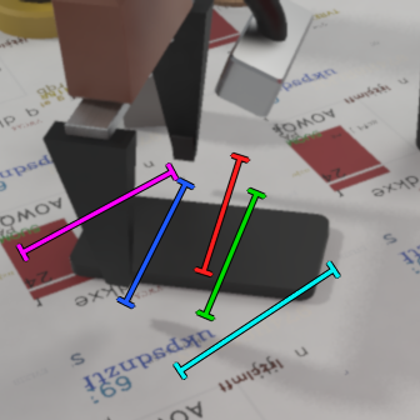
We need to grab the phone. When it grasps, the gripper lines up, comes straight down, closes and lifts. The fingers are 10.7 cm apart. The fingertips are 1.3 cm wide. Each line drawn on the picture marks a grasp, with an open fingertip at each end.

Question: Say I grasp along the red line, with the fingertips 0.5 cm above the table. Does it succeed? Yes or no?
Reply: No
